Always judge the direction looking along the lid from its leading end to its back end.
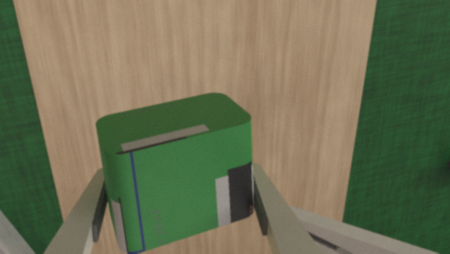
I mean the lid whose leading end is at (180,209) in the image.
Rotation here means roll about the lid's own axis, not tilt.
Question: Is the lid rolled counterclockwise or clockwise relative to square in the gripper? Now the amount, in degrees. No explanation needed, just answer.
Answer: clockwise, 18°
